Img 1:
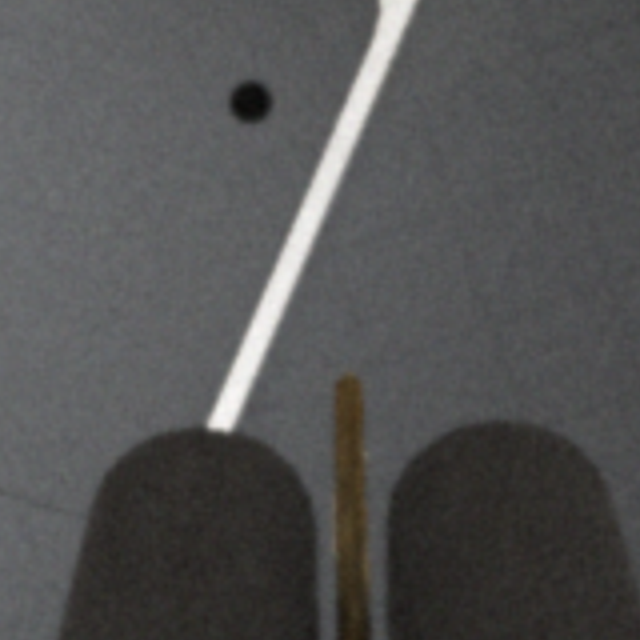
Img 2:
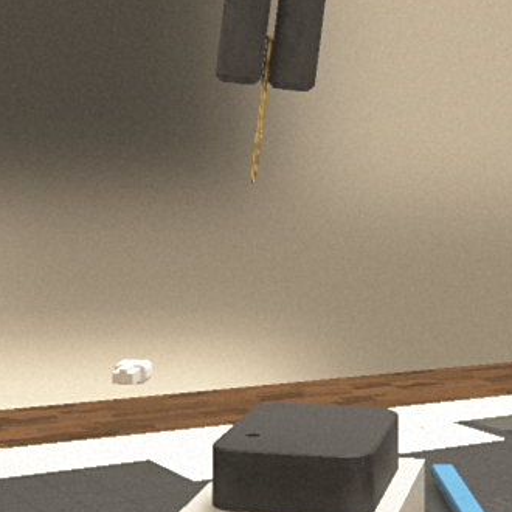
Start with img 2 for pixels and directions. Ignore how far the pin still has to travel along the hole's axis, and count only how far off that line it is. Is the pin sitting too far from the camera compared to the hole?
No
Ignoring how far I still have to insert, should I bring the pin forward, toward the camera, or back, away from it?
I should bring it back.
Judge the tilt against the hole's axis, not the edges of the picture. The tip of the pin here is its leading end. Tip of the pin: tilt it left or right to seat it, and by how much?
Right by 7°
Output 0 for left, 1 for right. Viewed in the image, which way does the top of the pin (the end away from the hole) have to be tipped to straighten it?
0
